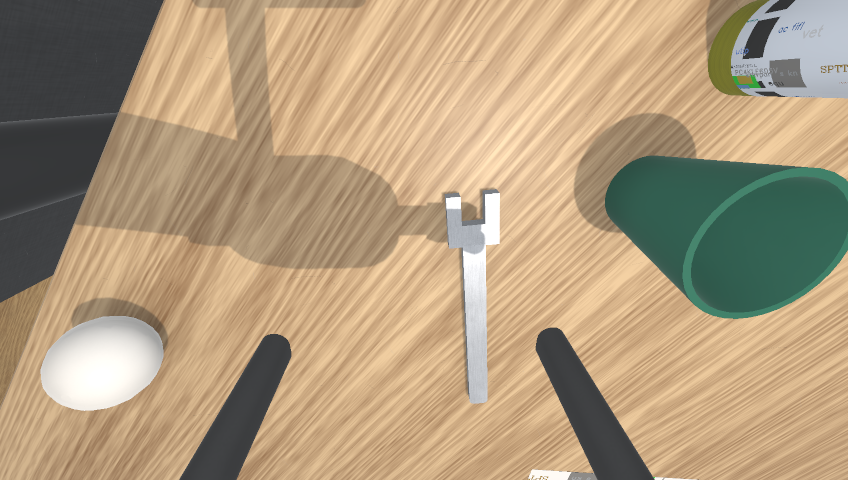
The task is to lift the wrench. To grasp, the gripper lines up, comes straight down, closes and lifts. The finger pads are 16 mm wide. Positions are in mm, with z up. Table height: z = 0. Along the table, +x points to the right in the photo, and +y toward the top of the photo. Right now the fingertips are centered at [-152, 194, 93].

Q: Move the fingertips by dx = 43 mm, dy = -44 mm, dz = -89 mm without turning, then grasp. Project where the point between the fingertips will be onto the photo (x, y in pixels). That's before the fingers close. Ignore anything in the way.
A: [473, 305]

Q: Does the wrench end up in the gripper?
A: Yes.
